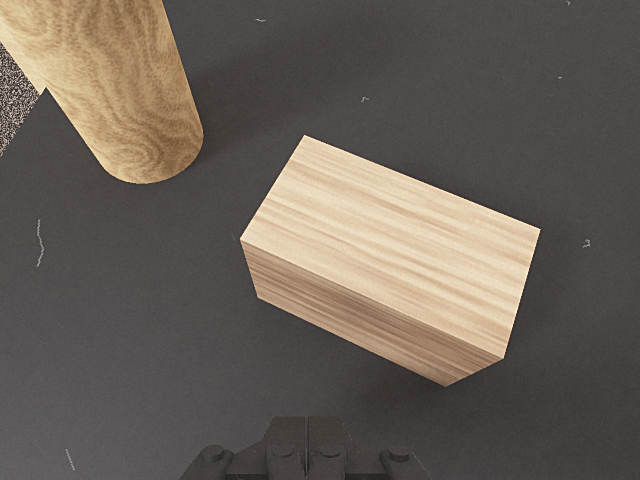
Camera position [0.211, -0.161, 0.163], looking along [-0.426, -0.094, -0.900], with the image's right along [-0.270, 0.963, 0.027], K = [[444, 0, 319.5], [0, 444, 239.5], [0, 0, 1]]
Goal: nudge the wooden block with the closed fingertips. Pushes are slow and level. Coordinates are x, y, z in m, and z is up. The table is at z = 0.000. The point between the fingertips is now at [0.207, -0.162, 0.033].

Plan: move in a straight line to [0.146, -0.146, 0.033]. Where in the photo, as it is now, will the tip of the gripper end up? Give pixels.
[409, 254]

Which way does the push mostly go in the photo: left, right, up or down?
up

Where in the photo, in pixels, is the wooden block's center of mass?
[379, 268]

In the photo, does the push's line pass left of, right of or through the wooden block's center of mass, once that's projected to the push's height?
Right of it

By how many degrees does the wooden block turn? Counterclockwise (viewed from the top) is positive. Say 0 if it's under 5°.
31
